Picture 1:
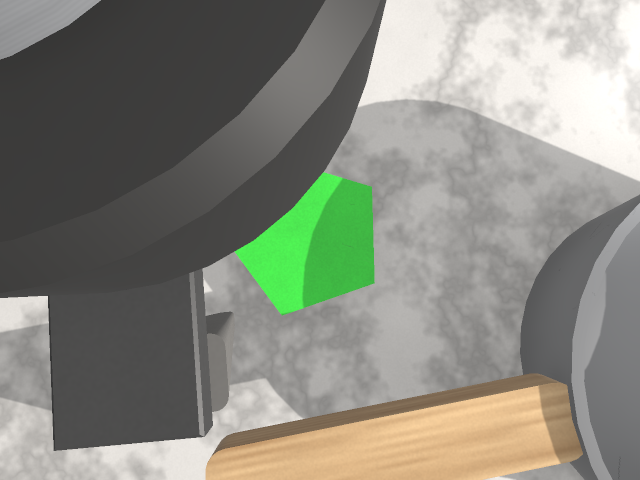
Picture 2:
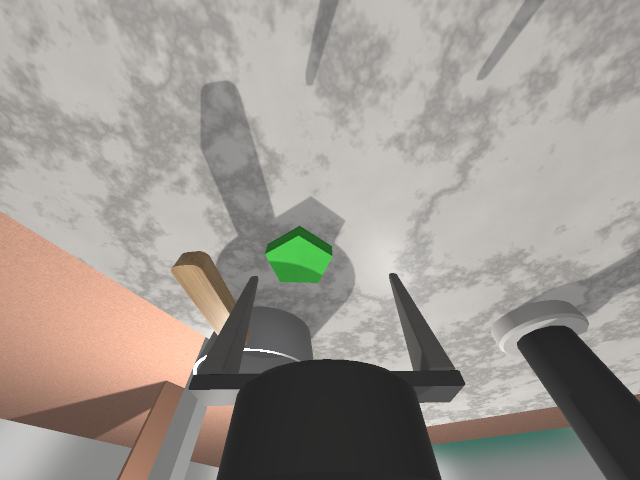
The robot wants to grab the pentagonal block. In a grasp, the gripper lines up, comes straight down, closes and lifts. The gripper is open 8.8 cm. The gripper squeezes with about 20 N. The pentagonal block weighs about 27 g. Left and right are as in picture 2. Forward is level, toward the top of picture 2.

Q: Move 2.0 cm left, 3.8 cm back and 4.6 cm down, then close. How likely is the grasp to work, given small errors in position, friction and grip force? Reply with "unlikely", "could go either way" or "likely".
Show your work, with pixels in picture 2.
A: Open fingertips: (253, 269) and (348, 267)
Their height above the table: 0.6 cm
Way in: clear.
The fingers overlap it by 0.8 cm from their tips.
Width at the pads: 4.3 cm
Once gripped, the pads press on it about 20° from head-on.
Weight: about 27 g
Center of mass: (299, 258), 1.4 cm horizontally from the middle of where it's gripped
The pads can hold that.
Answer: likely

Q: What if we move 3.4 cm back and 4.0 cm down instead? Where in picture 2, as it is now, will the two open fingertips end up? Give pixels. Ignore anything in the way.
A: (273, 271) and (371, 269)

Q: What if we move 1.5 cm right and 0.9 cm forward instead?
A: (278, 268) and (414, 265)

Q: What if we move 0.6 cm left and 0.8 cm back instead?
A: (252, 286) and (378, 283)
